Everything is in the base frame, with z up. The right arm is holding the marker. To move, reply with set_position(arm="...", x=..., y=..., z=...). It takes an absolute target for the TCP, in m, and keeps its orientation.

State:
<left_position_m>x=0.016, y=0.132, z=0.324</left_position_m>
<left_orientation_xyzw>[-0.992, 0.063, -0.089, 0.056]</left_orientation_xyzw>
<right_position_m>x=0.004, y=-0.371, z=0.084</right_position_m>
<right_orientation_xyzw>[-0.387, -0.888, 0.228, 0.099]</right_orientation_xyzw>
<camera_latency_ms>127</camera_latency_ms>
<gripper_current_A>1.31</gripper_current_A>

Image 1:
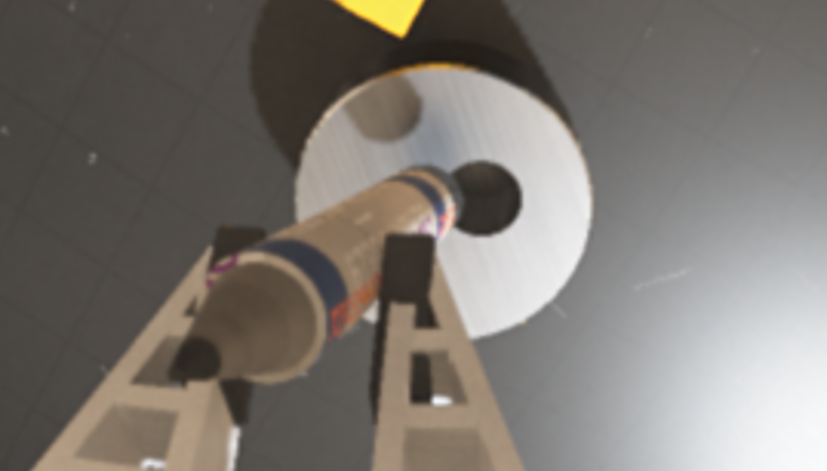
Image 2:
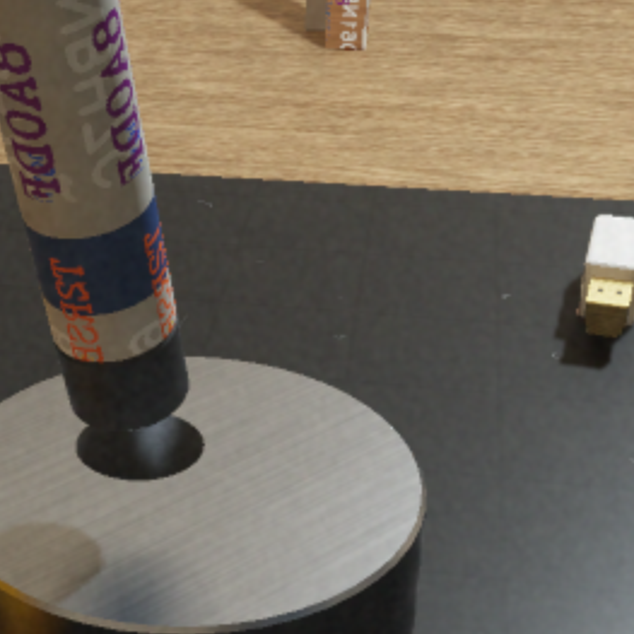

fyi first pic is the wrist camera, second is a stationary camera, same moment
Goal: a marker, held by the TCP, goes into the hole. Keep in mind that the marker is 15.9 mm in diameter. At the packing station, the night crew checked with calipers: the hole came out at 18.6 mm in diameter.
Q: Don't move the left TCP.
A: set_position(arm="left", x=0.016, y=0.132, z=0.324)
